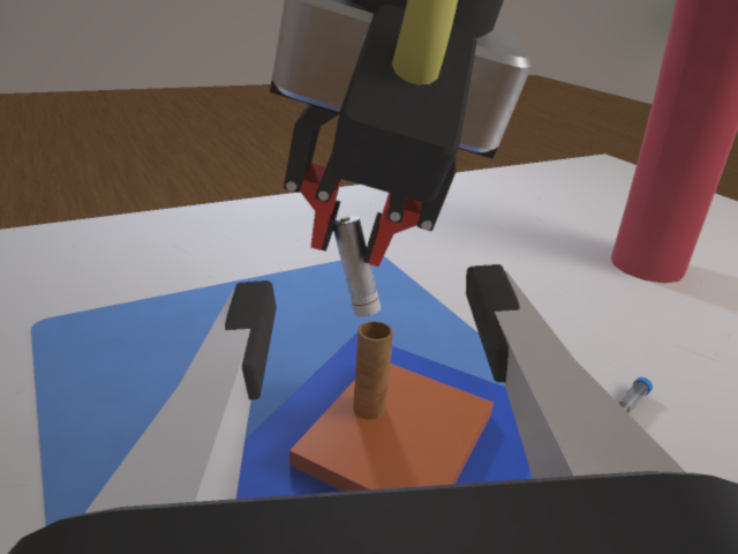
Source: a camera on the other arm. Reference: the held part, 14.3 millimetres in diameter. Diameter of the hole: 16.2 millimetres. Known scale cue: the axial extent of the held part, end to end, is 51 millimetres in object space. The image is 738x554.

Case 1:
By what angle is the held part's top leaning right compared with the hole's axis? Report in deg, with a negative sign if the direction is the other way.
-16

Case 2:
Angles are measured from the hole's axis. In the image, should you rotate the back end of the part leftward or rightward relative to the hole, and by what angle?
Rightward, 16°

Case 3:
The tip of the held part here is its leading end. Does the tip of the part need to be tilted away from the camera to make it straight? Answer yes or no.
yes

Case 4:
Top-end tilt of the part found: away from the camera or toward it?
The top end is tilted 9° away from the camera.
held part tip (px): (367, 311)
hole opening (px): (375, 330)
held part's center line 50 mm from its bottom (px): (345, 220)
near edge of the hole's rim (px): (375, 339)
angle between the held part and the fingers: 32°
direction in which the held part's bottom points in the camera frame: [0.22, 0.92, 0.32]
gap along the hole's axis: 0.0113 m
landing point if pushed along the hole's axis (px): (366, 329)
